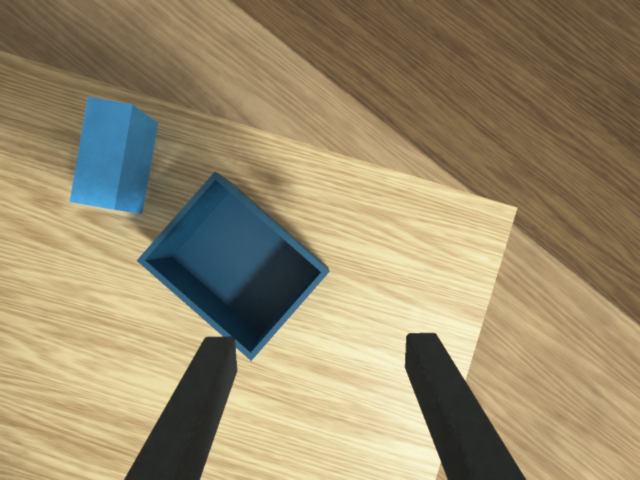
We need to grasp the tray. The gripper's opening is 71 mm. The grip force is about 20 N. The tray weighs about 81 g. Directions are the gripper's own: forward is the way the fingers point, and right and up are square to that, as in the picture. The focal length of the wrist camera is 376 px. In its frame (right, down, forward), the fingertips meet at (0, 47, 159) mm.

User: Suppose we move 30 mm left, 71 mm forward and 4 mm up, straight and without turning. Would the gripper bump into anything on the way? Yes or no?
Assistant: No

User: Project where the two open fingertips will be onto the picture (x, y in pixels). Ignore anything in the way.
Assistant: (211, 283) and (328, 281)

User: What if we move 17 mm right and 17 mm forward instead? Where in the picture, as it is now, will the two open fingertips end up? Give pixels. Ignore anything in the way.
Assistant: (281, 333) and (433, 330)

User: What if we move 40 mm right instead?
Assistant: (331, 351) and (498, 348)
